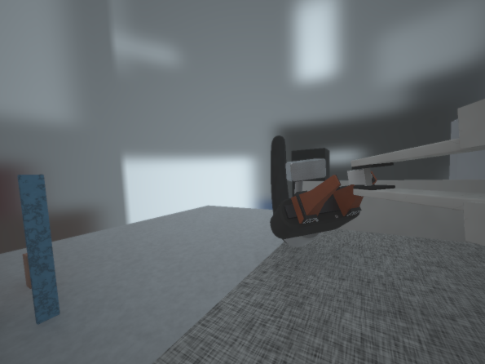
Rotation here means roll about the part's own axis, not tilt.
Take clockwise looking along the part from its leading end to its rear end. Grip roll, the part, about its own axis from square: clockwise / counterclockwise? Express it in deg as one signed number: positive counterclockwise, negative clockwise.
-4
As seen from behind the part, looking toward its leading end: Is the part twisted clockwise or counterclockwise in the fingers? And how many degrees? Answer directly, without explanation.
4° counterclockwise
